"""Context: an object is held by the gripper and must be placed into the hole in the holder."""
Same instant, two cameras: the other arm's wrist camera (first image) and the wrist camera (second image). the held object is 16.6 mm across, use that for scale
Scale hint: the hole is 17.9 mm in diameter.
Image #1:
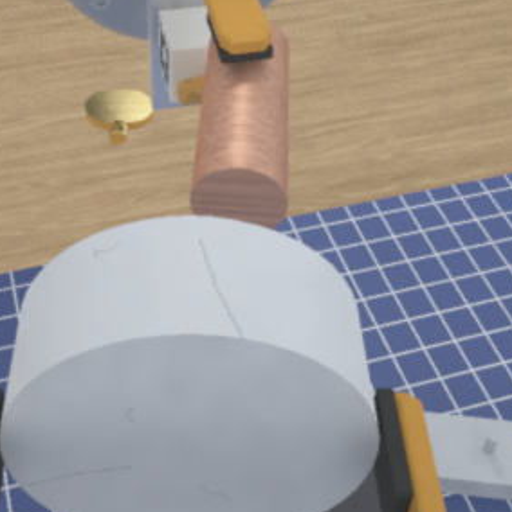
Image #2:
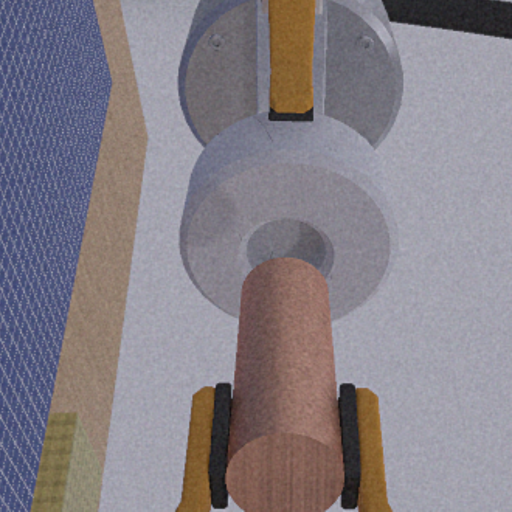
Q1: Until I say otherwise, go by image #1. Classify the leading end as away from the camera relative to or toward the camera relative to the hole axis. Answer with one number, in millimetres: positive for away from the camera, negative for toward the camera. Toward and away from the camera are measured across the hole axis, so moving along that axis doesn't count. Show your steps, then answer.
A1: Image #1: leading end at [238, 203], hole at [177, 324]
Image #2: leading end at [284, 294], hole at [286, 256]
Let g be the gap along the axis, d the offset away from image #1's camera, and s the offset to the right in image #1
s ≈ 10.1 mm
In image #1 it looks 19.7 mm out along the axis: 0.8 g - 0.6 d + 0.03 s = 19.7
In image #2 it looks -0.1 mm across the axis (right is positive): -1.0 d + 0.03 s = -0.1
Solving: g = 24.5 mm, d = 0.4 mm
Answer: +0.4
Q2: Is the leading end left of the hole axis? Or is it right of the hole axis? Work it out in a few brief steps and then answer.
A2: Leading end at [238, 203], hole at [177, 324]
Gap along the axis ≈ 24.6 mm
Pushed straight in, it lands at [245, 324]
Its miss has a component of 68.6 px right
Scale that way ≈ 6.77 px/mm
Offset = 68.6 / 6.77 = 10.1 mm
Answer: Right
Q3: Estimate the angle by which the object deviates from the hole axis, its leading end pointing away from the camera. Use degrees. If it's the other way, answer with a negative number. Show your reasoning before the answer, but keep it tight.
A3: Leading end at [238, 203]
30 mm back along its center line: [245, 90]
If it were straight, that would be at [232, 91]
The difference has a component of 0.7 px toward the camera
At about 3.98 px/mm, that's 0.7 / 3.98 = 0.2 mm
Its back end leans asin(0.2 / 30) = 0° that way
Answer: 0
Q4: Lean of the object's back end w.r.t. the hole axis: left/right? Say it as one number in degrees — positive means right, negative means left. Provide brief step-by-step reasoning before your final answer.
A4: Leading end at [238, 203]
30 mm back along its center line: [245, 90]
If it were straight, that would be at [232, 91]
The difference has a component of 13.8 px right
At about 5.15 px/mm, that's 13.8 / 5.15 = 2.7 mm
Its back end leans asin(2.7 / 30) = 5° that way, so its leading end points left
Answer: +5
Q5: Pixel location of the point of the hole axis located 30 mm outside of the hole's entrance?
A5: [178, 180]
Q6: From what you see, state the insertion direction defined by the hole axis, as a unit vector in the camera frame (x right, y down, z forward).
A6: [0.00, 0.59, -0.80]
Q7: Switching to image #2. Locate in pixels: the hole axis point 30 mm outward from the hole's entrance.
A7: [284, 355]
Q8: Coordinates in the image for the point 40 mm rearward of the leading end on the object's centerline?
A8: [285, 460]
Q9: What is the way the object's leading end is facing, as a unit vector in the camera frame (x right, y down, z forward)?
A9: [-0.01, -0.36, 0.93]
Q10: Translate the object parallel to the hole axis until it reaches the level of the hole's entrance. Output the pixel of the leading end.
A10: [285, 219]
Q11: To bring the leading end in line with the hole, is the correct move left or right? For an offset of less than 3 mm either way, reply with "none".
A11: none
